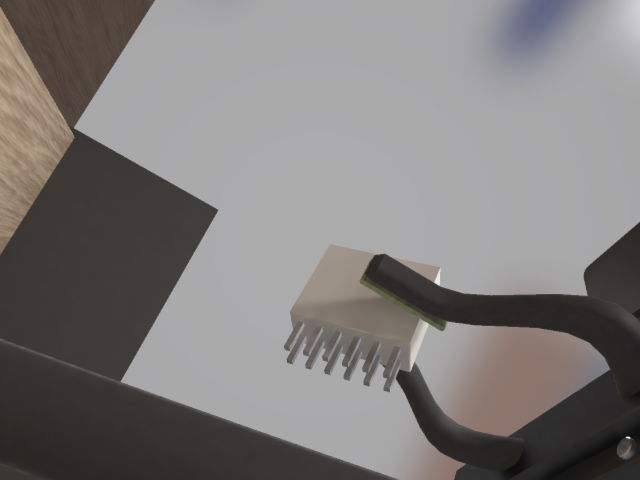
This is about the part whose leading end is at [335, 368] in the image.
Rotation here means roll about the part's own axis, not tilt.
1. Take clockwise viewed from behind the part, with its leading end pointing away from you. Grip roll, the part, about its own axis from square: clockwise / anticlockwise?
clockwise
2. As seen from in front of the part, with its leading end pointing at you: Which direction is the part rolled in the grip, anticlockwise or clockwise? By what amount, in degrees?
27° anticlockwise
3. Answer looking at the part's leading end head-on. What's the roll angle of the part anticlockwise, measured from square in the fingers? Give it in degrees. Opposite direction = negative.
27
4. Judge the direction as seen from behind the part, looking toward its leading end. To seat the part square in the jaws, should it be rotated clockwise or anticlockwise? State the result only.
anticlockwise
